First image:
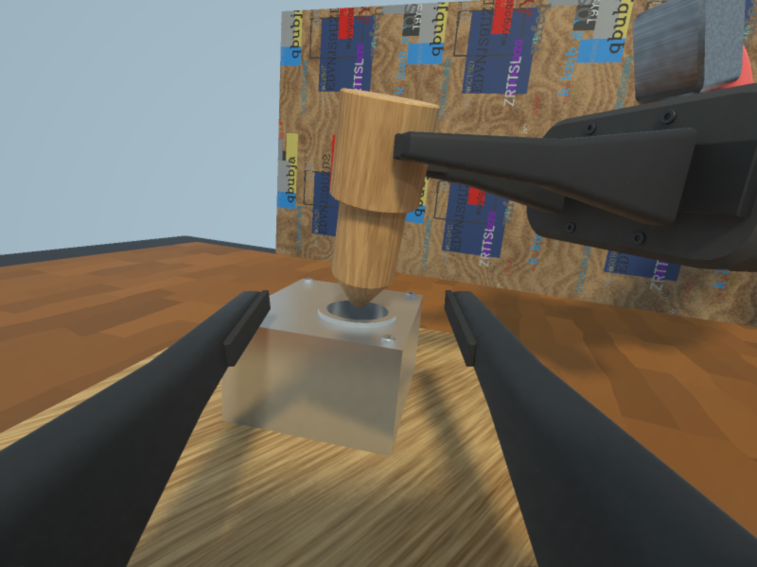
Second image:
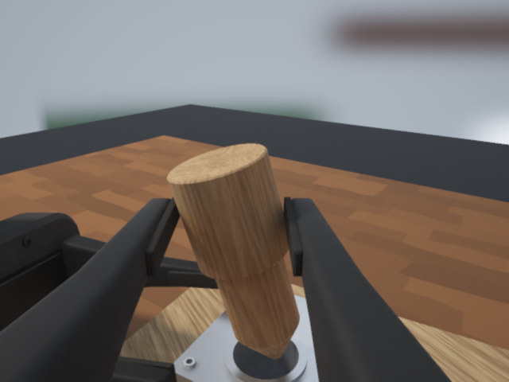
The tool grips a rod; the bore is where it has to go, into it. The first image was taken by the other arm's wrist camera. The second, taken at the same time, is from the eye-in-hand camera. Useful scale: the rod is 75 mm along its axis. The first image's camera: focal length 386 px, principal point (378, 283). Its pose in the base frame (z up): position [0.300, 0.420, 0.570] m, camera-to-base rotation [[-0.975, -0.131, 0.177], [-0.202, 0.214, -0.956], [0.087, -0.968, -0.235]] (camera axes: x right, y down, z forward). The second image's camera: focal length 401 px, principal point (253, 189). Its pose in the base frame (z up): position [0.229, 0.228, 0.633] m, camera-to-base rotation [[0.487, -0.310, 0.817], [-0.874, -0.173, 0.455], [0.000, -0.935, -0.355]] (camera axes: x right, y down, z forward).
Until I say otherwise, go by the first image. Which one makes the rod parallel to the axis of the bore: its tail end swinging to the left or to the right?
left
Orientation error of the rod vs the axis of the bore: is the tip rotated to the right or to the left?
left
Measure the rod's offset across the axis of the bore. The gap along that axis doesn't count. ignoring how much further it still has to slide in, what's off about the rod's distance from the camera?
it's too far
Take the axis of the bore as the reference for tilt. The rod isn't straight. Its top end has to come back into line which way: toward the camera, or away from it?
away
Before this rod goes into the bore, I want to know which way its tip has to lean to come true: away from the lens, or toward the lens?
Toward the lens
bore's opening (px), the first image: (357, 309)
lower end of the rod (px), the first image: (358, 304)
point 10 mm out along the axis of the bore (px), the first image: (359, 284)
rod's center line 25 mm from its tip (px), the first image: (367, 247)
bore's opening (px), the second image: (265, 353)
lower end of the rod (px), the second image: (276, 353)
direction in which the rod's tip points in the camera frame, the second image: [0.26, 0.90, 0.34]
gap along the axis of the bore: 0.8 mm
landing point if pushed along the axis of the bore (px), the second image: (276, 355)
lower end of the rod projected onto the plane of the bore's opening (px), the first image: (358, 306)
